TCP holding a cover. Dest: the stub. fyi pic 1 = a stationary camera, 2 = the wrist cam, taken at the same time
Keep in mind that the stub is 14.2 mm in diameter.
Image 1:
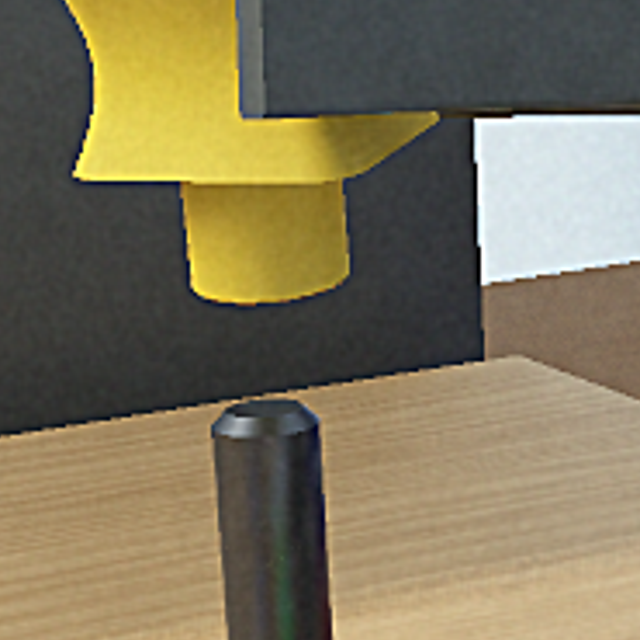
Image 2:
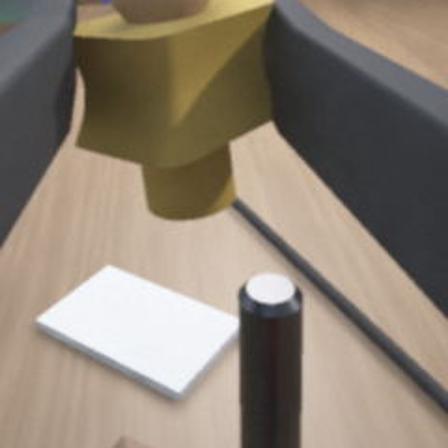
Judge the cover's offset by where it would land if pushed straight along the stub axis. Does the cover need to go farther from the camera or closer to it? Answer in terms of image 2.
Closer to the camera, by 2.3 mm.
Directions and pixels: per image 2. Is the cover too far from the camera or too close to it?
Too far from the camera, by 2.3 mm.
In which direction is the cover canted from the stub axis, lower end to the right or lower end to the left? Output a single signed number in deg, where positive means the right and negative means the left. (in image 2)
6
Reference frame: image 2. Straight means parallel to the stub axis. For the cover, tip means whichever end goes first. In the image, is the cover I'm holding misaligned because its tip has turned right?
Yes
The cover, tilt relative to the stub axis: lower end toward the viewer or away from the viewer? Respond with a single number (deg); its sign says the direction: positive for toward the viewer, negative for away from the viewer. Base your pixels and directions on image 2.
4
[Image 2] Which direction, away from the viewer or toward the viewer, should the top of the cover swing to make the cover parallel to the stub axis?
toward
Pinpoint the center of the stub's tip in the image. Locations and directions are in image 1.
(264, 408)
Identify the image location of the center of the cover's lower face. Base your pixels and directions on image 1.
(271, 279)
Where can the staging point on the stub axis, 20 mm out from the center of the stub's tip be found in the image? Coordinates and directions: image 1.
(254, 255)
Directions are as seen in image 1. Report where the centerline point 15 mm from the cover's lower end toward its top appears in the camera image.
(258, 157)
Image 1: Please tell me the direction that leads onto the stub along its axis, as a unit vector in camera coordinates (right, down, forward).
[0.09, 0.97, 0.24]
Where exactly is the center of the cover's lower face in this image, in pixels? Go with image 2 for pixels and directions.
(191, 200)
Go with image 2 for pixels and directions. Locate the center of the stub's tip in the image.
(270, 287)
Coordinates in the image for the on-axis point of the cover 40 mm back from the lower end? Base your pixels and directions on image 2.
(165, 13)
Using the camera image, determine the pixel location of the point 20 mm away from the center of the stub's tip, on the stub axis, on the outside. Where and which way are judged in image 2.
(270, 204)
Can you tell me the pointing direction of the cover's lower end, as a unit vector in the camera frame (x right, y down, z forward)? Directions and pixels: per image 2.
[0.13, 0.97, 0.22]
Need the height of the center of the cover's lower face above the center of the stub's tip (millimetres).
19.9 mm
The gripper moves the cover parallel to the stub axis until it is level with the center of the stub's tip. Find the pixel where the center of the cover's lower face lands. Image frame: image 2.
(194, 281)
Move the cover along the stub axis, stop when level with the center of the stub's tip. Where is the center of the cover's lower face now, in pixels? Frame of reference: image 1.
(281, 439)
